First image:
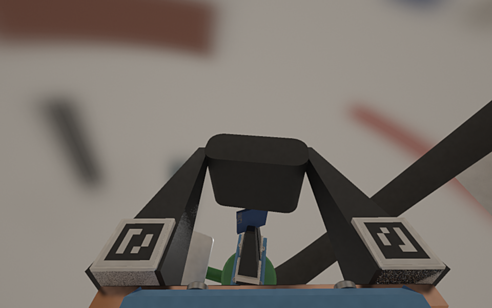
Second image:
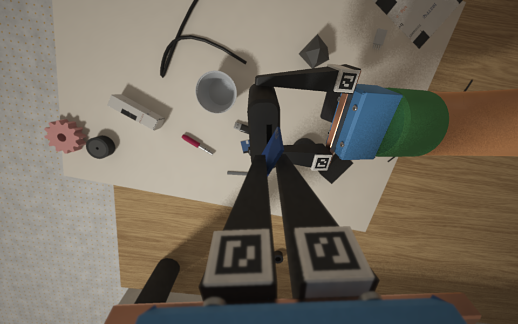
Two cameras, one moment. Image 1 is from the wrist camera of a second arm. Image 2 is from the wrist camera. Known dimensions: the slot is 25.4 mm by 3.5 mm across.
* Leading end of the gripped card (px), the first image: [253, 207]
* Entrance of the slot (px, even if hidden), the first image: [258, 201]
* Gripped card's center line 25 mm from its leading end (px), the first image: [251, 224]
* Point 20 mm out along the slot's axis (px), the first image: [258, 217]
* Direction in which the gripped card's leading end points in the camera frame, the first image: [0.03, -0.72, -0.70]
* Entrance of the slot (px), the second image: [269, 141]
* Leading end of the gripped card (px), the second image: [270, 142]
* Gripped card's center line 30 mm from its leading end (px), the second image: [271, 165]
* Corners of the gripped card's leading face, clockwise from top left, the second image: [277, 126], [280, 127], [263, 156], [260, 155]
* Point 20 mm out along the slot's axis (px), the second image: [271, 156]
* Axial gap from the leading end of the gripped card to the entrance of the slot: 7.6 mm
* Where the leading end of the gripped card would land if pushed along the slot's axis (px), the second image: [269, 136]
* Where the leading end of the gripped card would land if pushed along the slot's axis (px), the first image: [253, 201]
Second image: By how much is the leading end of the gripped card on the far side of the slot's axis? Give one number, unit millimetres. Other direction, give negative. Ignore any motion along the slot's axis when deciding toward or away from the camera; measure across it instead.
-3.7
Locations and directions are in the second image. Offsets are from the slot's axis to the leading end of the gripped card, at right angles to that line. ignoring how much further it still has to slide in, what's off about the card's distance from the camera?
it's too close
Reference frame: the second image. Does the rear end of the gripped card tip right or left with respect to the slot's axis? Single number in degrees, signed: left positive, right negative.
2
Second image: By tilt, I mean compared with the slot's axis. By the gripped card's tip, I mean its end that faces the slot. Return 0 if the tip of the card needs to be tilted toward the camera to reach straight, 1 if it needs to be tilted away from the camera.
0
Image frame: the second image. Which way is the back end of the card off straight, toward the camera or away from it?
Toward the camera, by 4°.
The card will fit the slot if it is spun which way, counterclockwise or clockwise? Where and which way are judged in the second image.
counterclockwise
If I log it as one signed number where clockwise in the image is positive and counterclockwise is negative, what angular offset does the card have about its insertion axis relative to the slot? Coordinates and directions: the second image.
29°
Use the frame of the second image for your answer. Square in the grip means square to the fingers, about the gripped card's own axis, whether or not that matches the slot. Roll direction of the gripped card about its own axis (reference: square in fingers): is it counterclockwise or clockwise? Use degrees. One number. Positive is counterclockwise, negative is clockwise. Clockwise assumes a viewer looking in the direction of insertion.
-28
